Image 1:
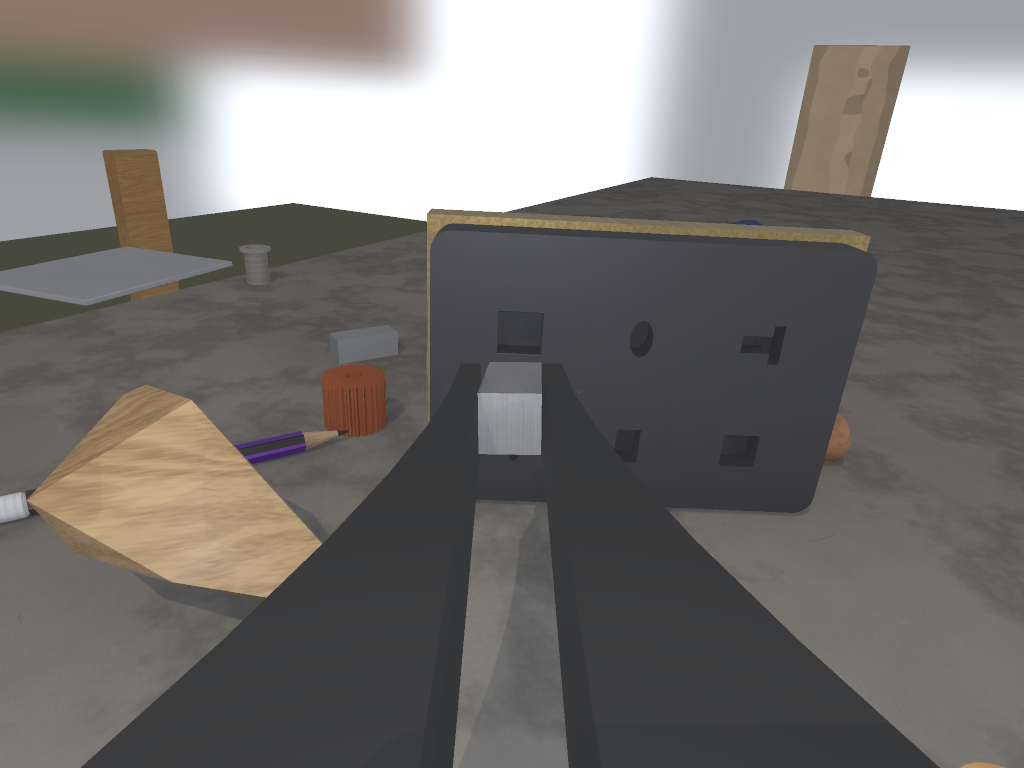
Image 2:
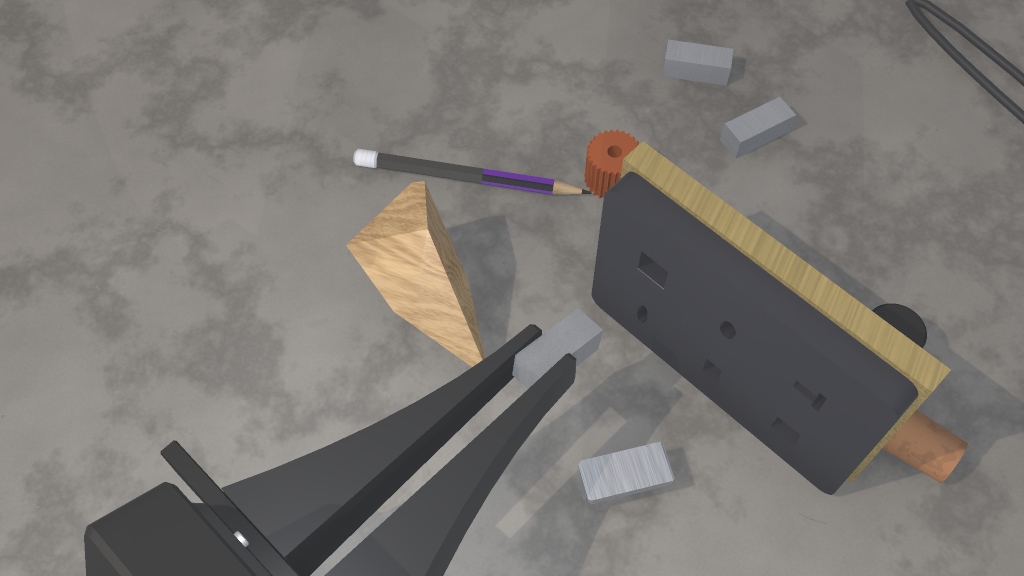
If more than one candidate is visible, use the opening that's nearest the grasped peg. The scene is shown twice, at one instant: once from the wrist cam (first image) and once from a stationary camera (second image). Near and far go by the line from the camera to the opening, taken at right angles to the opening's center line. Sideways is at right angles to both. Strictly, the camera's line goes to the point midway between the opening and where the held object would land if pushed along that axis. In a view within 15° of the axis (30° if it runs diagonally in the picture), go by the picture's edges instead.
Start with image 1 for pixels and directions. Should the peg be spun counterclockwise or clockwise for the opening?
Clockwise

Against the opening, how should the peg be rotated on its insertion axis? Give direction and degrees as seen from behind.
Clockwise 3°

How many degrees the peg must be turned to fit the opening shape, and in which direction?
3° clockwise

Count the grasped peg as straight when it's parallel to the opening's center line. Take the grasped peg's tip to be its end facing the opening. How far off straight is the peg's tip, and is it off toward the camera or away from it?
10°, away from the camera

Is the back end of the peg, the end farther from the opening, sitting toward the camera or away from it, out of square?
Toward the camera

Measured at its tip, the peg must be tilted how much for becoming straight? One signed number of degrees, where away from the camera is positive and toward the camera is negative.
-10°

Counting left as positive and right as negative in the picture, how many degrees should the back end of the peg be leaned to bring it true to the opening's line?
-2°

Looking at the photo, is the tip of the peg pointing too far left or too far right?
It's pointing too far right.

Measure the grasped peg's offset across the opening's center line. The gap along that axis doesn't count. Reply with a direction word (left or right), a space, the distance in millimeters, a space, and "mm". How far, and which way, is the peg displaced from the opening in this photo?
left 1.5 mm

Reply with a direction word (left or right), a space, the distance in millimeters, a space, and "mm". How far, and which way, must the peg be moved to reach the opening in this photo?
right 1.5 mm

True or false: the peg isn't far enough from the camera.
False
